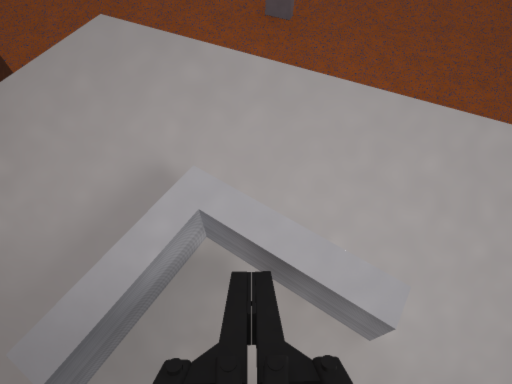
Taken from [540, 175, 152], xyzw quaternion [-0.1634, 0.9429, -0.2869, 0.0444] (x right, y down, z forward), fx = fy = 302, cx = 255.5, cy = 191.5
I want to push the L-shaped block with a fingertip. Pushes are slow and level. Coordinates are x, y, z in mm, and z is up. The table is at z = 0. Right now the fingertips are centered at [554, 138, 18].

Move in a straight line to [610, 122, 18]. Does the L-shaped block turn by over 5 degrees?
No

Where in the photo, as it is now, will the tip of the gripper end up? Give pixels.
[157, 218]
